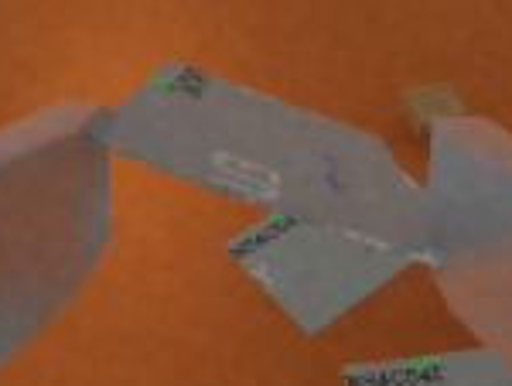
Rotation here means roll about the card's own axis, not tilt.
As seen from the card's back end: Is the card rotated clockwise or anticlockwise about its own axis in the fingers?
Clockwise

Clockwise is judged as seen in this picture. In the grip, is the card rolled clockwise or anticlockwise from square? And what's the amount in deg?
Clockwise, 18°

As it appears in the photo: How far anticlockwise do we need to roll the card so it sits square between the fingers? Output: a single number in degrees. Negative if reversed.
18

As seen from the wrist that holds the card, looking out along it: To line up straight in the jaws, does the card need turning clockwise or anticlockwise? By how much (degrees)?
Anticlockwise, 18°
